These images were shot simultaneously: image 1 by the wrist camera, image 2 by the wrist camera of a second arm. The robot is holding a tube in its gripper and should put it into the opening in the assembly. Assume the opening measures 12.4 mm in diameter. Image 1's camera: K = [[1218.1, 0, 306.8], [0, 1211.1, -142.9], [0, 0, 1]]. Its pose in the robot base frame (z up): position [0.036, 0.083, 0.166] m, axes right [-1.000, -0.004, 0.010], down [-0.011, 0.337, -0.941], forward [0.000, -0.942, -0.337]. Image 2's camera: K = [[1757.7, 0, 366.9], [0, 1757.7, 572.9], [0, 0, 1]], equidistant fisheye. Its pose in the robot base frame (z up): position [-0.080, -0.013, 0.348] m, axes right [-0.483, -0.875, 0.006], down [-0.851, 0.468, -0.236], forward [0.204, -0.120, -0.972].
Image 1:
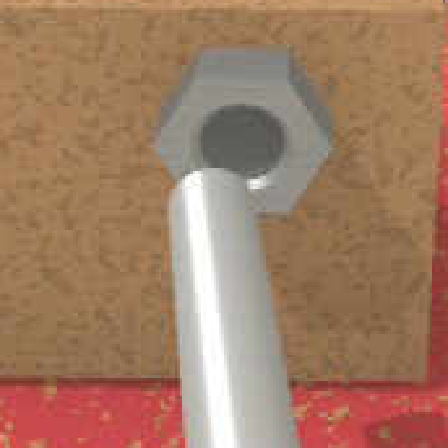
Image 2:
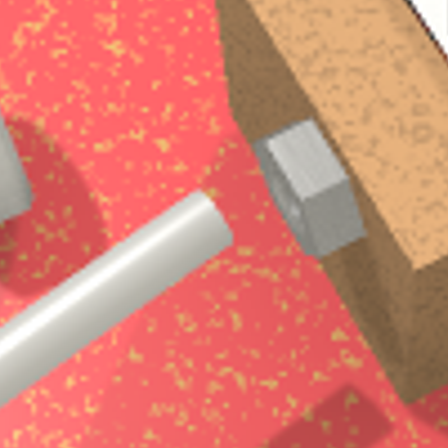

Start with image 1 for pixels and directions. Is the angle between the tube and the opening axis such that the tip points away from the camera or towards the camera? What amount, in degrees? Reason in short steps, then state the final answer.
If it were straight, the tube would be seen about 36° from end-on
It's seen about 35° from end-on
Its back end leans 36 - 35 = 1° towards the camera, so its tip points away from the camera
So: 1 deg away
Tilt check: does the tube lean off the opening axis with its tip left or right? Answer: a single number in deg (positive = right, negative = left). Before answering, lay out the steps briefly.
Tip at (210, 205)
30 mm back along its center line: (231, 365)
If it were straight, that would be at (189, 368)
The difference has a component of 41.8 px right
At about 9.04 px/mm, that's 41.8 / 9.04 = 4.6 mm
Its back end leans asin(4.6 / 30) = 9° that way, so its tip points left
So: -9
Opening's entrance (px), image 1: (242, 148)
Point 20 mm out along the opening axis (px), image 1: (233, 235)
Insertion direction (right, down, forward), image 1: [0.00, -0.34, 0.94]
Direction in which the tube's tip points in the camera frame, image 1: [-0.15, -0.33, 0.93]
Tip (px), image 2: (214, 216)
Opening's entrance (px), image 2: (285, 199)
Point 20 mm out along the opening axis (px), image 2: (184, 249)
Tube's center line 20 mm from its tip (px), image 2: (121, 281)
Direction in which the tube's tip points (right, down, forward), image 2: [0.79, -0.59, 0.16]
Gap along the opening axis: 12.3 mm
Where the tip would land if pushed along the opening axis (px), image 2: (276, 185)
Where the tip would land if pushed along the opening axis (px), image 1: (217, 153)
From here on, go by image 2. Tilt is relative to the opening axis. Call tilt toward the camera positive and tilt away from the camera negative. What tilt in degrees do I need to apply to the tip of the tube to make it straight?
+4°
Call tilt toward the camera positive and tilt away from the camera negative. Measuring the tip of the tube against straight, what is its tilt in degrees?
-4°
